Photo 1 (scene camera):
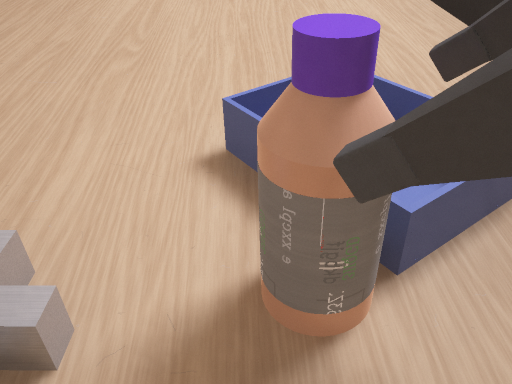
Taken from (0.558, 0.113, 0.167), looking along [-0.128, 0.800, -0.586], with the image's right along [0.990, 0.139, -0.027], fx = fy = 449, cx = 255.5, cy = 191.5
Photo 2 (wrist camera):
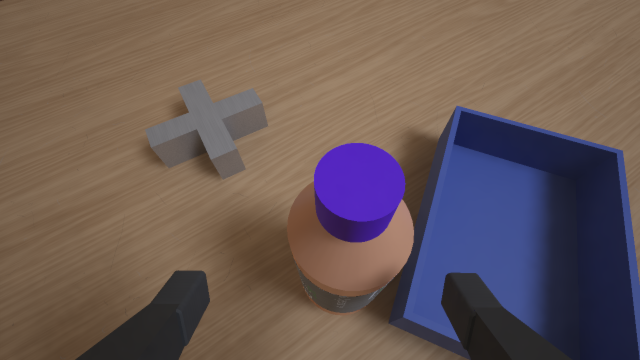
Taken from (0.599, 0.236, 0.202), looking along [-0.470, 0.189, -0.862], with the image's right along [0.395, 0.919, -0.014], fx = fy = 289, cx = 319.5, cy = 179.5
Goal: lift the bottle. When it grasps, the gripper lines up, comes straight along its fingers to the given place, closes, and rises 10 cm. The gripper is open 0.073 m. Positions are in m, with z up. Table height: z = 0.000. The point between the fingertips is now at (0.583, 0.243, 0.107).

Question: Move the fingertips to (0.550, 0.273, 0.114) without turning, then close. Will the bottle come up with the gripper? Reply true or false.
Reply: true
